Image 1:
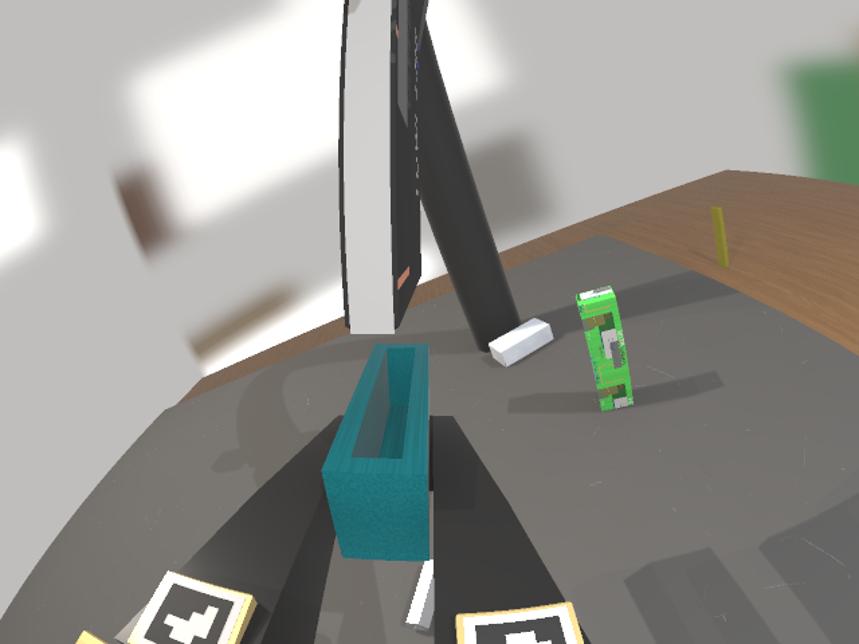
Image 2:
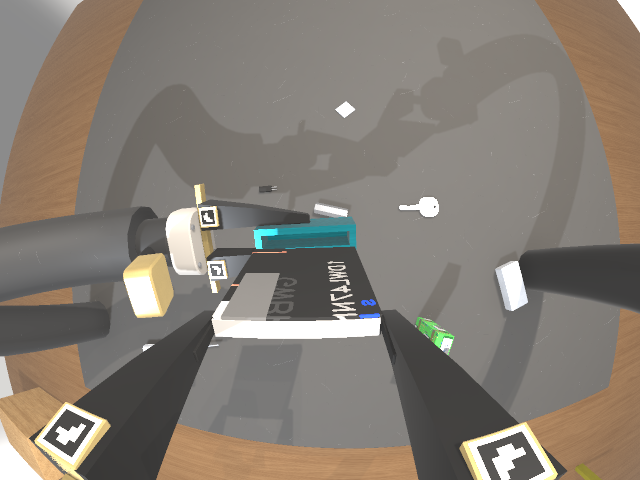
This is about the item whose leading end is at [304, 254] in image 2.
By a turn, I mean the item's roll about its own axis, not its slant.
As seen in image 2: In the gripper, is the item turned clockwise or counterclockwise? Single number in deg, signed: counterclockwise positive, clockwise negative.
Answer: 0
